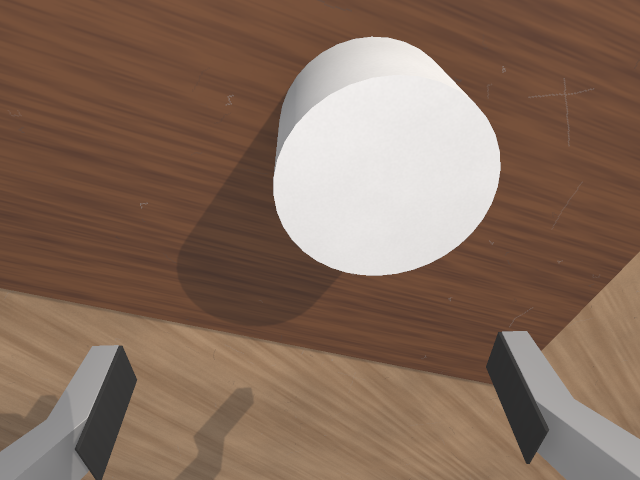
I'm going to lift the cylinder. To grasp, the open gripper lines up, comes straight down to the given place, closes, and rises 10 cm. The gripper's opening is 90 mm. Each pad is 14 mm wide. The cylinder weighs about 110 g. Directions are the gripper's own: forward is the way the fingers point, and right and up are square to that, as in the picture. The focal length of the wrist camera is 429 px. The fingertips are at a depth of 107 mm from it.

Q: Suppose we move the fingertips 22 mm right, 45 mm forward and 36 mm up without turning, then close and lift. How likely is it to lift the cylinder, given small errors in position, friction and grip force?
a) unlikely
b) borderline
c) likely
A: c

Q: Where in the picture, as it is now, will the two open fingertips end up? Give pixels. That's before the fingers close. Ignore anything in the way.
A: (225, 146) and (541, 139)

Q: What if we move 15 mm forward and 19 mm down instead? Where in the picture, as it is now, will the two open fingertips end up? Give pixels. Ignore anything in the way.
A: (163, 360) and (459, 349)
